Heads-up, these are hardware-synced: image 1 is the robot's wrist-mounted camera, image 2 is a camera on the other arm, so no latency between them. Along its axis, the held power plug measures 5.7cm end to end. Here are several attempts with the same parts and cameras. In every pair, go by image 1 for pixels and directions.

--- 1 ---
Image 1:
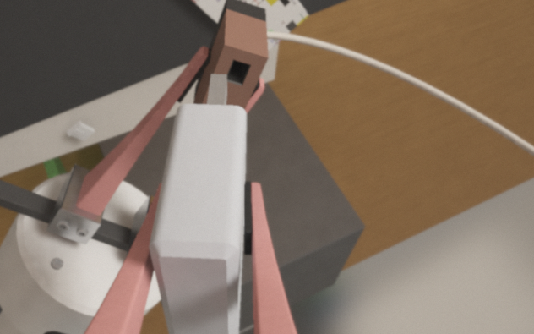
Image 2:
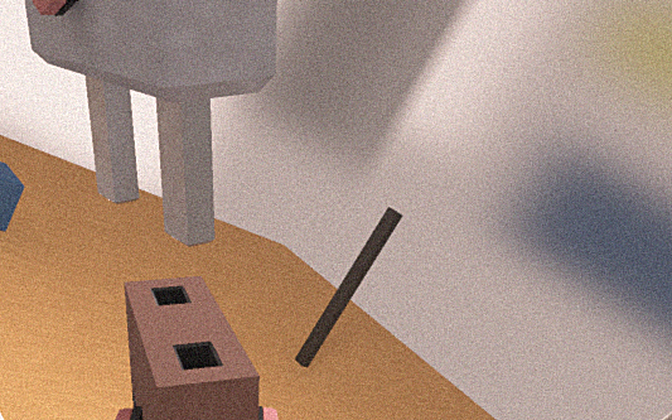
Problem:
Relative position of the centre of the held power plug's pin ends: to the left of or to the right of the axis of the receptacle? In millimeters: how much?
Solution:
1 mm left
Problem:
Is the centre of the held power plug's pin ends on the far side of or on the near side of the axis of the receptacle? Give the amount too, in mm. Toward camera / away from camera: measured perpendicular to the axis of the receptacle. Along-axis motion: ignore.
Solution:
6 mm to the near side
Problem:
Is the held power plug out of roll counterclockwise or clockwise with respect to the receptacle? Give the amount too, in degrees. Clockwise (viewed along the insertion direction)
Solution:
19° counterclockwise
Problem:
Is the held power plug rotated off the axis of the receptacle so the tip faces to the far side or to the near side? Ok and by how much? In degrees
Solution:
2° to the near side
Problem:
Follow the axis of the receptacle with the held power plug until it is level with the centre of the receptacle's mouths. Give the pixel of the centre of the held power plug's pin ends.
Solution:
(222, 84)

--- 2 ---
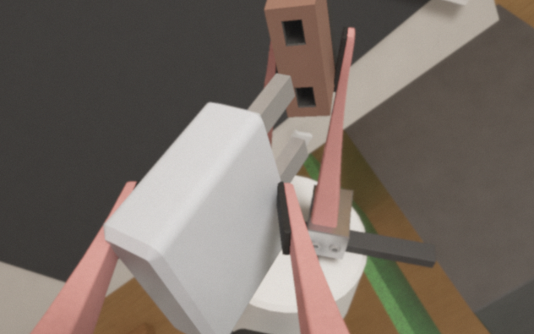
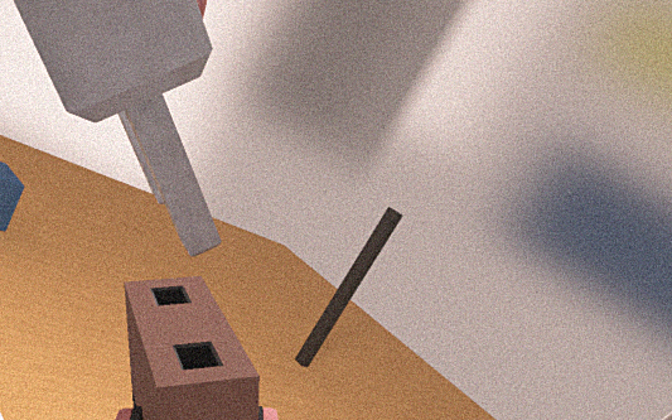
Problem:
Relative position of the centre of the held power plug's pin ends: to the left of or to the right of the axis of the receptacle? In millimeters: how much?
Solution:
1 mm right
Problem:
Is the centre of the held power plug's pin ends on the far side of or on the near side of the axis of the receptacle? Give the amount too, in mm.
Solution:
3 mm to the far side
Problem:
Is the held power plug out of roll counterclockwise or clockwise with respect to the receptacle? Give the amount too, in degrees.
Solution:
1° counterclockwise
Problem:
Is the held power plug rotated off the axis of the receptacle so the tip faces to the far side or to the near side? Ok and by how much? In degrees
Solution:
8° to the near side
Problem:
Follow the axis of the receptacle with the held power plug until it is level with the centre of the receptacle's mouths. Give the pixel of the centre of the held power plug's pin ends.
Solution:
(302, 76)

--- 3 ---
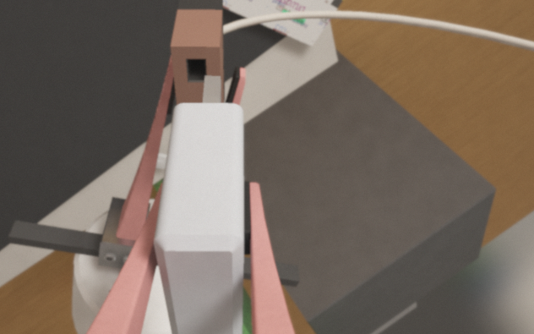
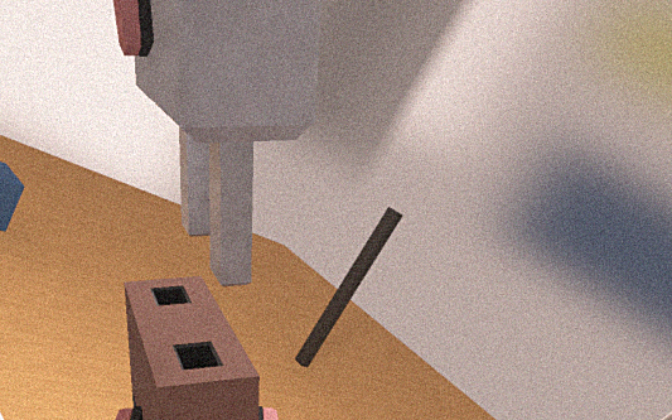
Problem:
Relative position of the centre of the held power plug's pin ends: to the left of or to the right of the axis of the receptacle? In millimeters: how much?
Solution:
5 mm right
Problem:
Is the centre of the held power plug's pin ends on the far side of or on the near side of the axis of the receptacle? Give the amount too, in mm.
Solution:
3 mm to the near side
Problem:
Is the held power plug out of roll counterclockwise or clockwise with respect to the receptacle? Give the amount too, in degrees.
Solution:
0°
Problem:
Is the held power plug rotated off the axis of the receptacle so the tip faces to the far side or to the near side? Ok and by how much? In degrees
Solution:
0°
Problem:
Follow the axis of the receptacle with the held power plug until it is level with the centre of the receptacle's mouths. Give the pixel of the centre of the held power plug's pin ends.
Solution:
(215, 96)

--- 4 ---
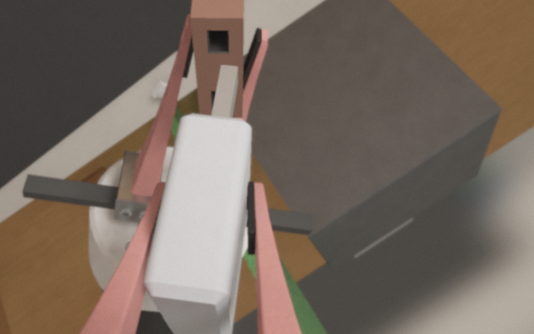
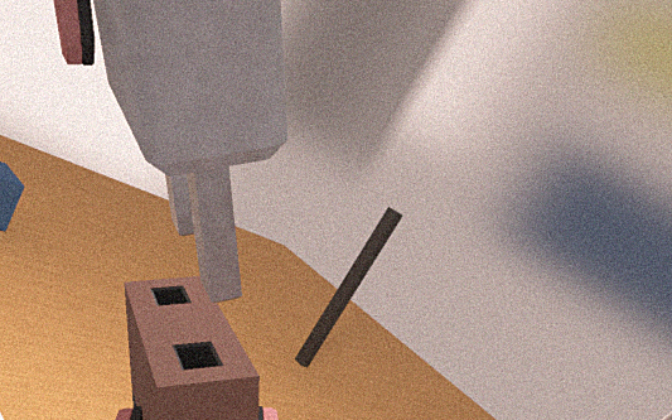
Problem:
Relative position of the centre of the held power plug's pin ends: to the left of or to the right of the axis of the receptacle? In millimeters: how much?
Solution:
3 mm right
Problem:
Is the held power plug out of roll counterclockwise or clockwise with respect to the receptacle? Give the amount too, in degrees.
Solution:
0°
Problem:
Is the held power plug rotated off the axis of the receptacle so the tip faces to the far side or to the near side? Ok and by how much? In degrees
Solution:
6° to the near side
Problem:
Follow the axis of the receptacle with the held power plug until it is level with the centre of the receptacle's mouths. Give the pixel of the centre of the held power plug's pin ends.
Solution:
(231, 73)

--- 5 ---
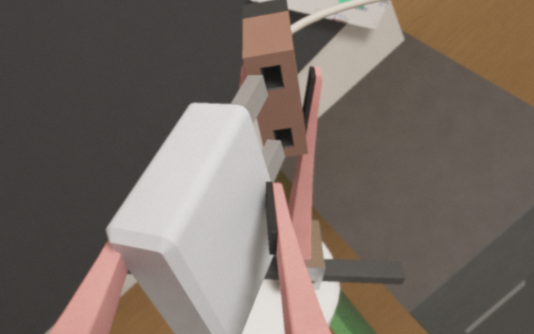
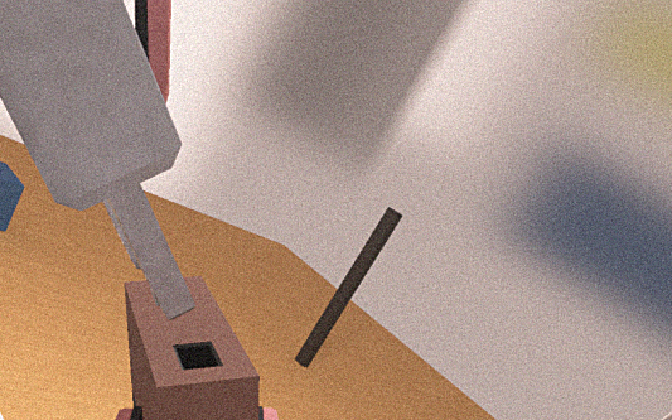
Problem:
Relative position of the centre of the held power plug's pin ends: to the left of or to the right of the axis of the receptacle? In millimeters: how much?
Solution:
3 mm left
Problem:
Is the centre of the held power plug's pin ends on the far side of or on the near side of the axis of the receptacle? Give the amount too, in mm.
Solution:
2 mm to the near side
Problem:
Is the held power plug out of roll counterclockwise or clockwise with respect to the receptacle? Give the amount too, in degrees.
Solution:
4° counterclockwise
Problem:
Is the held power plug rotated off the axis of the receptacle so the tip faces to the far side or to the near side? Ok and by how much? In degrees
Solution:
2° to the near side
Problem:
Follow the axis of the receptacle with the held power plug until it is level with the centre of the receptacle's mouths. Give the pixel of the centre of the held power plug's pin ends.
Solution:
(267, 104)

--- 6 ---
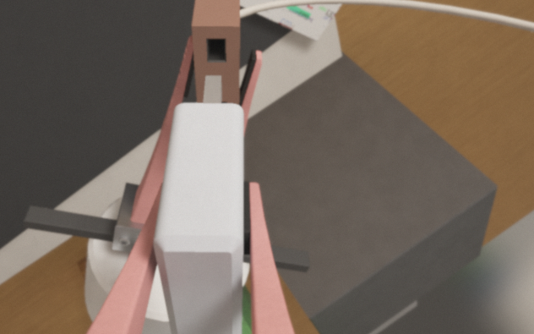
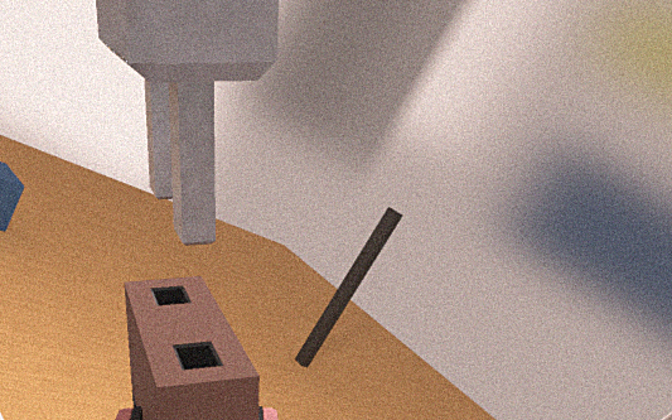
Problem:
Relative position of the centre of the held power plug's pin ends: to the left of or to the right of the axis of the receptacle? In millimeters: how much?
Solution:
0 mm
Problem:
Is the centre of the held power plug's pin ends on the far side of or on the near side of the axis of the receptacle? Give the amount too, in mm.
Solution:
0 mm
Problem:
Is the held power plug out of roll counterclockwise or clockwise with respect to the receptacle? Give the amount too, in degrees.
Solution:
0°
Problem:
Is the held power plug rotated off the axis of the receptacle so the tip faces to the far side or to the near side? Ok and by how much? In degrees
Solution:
0°
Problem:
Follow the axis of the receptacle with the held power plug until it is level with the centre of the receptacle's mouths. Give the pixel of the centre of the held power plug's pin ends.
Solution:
(217, 82)
